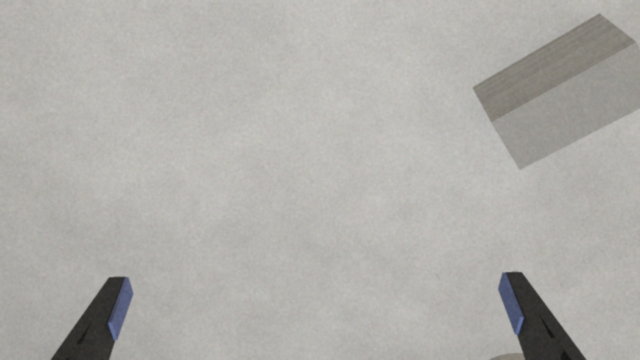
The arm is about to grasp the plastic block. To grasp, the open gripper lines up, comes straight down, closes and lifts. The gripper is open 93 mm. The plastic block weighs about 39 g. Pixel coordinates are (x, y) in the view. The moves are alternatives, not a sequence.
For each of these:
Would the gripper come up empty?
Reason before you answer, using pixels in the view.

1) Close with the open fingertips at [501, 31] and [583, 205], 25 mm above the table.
Way in: clear.
The fingers overlap it by 5 mm from their tips.
Width at the pads: 27 mm
Once gripped, the pads press on it about 5° from head-on.
Weight: about 39 g
Center of mass: [558, 92], 10 mm horizontally from the middle of where it's gripped
The pads can hold that.
Answer: No

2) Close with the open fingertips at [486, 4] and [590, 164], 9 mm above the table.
Way in: clear.
The fingers overlap it by 21 mm from their tips.
Width at the pads: 27 mm
Once gripped, the pads press on it about 5° from head-on.
Weight: about 39 g
Center of mass: [558, 92], 4 mm horizontally from the middle of where it's gripped
The pads can hold that.
Answer: No
